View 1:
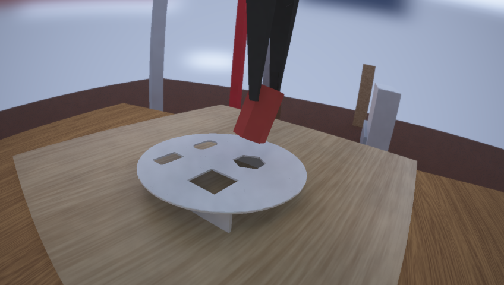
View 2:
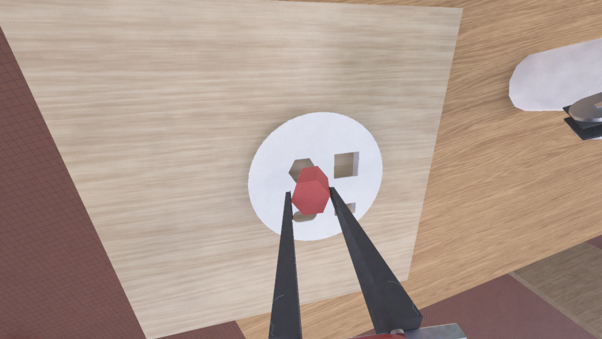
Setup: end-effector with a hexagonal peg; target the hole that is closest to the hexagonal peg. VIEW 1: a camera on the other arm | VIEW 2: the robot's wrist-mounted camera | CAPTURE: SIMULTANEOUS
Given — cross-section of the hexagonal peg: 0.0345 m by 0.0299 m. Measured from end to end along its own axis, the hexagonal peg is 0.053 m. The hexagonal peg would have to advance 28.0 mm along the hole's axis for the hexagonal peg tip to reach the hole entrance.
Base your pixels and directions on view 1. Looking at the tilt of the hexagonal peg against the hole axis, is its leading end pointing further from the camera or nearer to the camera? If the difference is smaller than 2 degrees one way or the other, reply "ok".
Nearer
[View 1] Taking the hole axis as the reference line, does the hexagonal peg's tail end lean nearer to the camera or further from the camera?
Further
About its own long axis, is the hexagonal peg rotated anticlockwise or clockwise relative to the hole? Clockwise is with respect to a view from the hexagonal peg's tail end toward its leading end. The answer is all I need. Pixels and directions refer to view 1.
Anticlockwise
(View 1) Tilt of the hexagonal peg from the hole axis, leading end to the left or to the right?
Left
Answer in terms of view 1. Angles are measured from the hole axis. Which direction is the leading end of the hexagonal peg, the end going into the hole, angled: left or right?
left
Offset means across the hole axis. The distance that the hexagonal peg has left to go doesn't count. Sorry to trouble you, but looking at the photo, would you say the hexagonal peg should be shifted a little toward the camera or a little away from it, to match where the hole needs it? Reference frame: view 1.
away
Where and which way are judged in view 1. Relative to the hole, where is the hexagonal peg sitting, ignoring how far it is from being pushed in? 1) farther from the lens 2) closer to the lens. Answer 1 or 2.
2
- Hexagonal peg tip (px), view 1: [249, 137]
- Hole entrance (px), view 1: [249, 161]
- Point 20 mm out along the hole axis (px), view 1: [251, 143]
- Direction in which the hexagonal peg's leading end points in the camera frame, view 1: [-0.36, 0.92, 0.18]
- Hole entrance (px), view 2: [302, 171]
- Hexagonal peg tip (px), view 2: [312, 180]
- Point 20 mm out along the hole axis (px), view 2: [306, 177]
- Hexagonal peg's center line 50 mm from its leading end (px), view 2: [310, 197]
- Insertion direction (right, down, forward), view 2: [-0.21, -0.35, 0.91]
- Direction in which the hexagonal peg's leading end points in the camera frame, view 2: [0.08, -0.25, 0.97]
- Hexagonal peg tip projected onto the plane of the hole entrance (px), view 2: [306, 171]
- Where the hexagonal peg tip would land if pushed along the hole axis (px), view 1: [246, 162]
